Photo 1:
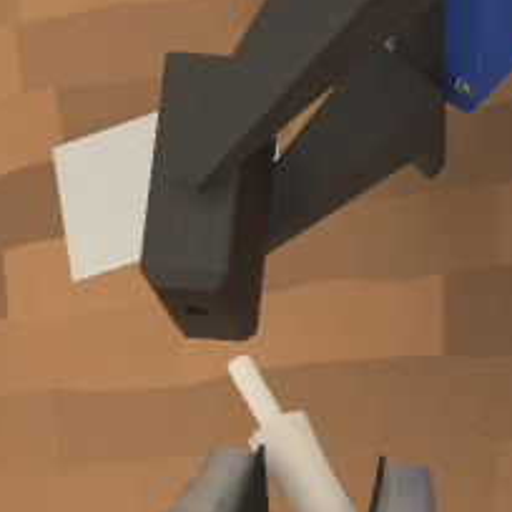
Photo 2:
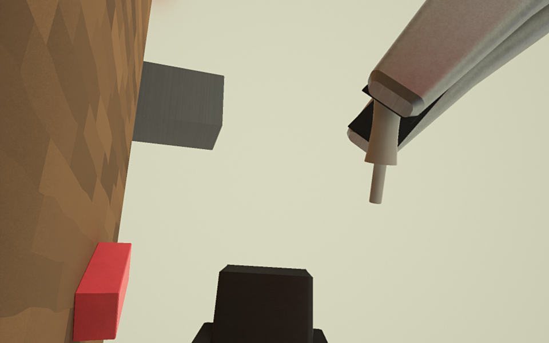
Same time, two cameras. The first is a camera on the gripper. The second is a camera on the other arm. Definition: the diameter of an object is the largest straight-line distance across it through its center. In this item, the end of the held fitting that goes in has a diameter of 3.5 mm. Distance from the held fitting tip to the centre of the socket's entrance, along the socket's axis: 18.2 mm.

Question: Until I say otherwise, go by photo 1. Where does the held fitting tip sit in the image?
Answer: (238, 362)
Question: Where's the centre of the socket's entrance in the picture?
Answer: (196, 311)
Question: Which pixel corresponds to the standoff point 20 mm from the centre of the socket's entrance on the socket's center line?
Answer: (183, 426)
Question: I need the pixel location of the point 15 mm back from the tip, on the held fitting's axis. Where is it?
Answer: (290, 451)
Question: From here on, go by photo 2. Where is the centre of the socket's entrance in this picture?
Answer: (272, 270)
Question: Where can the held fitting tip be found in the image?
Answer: (375, 202)
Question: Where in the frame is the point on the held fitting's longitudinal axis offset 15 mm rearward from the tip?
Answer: (382, 150)
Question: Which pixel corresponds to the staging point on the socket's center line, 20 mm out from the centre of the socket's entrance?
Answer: (275, 207)
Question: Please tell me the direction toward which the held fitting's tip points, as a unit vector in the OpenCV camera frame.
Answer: [-0.08, 0.98, 0.15]
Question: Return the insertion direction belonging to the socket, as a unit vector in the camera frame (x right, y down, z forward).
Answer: [-0.05, 0.90, -0.43]
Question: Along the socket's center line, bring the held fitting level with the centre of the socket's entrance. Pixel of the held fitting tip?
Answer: (380, 267)
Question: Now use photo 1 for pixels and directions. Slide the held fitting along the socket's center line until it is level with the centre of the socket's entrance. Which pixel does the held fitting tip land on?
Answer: (251, 241)
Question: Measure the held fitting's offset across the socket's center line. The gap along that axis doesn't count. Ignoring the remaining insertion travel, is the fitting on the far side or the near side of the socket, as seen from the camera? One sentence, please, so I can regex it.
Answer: It is on the near side.
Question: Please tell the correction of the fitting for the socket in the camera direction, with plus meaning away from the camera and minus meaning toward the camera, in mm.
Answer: +30.7 mm
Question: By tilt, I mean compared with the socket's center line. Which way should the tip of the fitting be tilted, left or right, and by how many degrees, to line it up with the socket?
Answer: Right, 32.8 degrees
